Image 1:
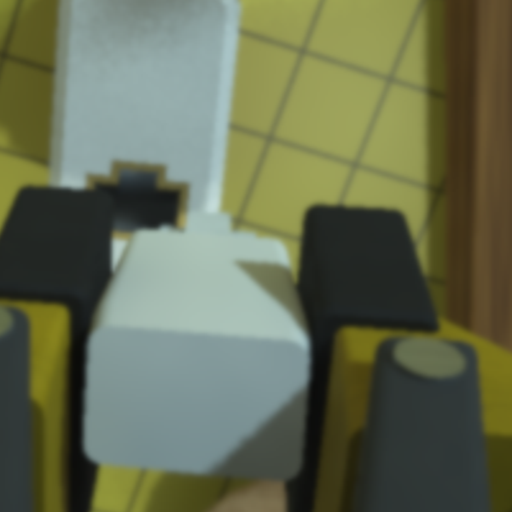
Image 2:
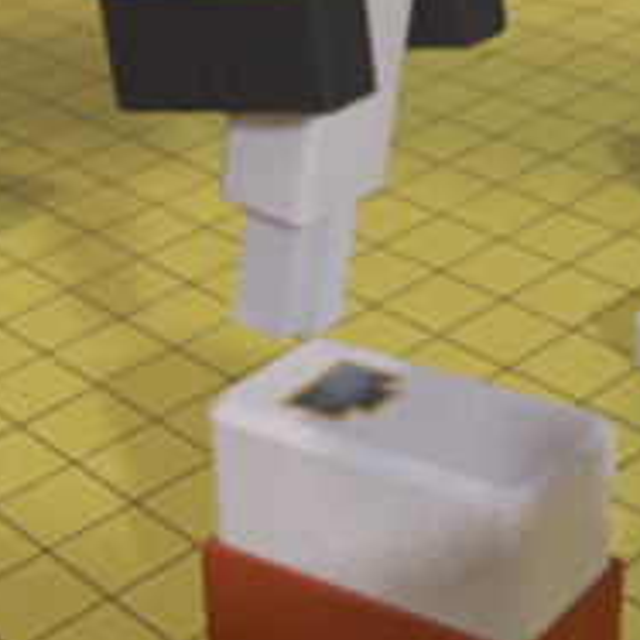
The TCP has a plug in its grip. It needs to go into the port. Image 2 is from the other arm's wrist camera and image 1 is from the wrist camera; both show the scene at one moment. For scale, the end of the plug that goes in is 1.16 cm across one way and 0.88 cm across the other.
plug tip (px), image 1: (206, 255)
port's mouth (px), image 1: (135, 209)
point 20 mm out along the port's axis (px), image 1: (126, 264)
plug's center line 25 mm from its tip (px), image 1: (202, 308)
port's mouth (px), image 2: (340, 390)
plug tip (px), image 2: (286, 315)
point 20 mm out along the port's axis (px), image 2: (336, 233)
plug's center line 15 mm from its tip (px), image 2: (301, 192)
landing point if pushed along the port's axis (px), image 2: (291, 421)
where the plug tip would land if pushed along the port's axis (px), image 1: (205, 218)

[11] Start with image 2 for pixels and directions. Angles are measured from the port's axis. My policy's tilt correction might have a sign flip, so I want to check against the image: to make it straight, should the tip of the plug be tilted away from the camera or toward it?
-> The tip should be tilted toward the camera.

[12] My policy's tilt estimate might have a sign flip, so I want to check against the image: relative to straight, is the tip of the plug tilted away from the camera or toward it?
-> The tip is tilted away from the camera.

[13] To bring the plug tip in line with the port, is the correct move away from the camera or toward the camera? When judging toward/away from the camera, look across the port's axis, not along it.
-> away

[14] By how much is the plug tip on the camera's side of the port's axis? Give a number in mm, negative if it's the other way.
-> 7.5

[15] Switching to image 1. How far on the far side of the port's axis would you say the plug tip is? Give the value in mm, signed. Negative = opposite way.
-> 0.5
